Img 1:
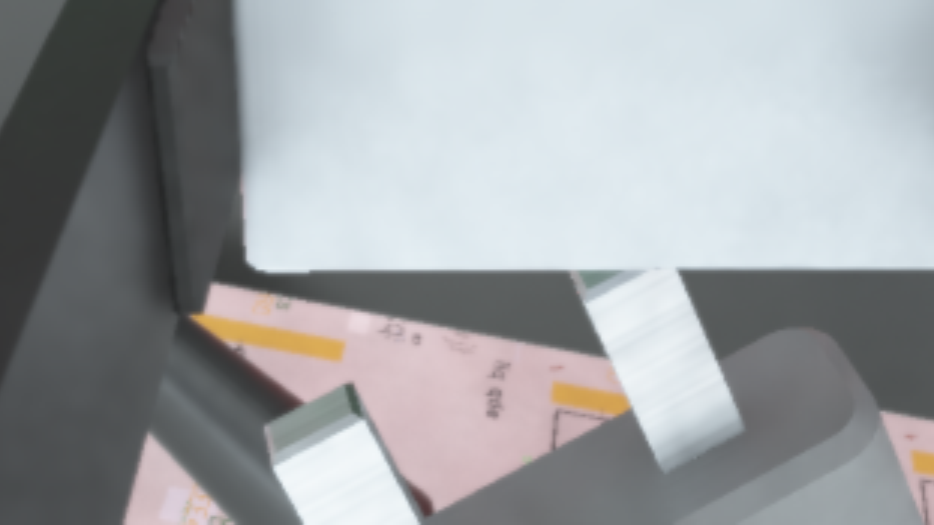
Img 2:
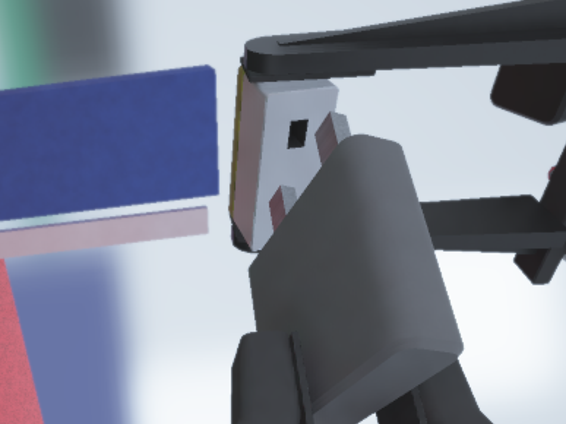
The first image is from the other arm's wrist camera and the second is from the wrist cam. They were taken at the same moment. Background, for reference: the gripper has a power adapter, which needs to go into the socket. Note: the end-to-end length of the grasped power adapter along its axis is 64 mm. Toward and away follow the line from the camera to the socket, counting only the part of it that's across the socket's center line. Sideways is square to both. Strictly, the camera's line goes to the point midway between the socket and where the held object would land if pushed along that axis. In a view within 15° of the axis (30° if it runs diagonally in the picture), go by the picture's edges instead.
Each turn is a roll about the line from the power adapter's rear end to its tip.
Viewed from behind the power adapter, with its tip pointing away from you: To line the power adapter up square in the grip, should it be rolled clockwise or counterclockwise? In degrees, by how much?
Counterclockwise, 15.6°
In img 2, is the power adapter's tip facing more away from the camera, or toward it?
Away
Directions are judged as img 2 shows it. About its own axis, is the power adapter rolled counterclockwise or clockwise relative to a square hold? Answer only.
Clockwise
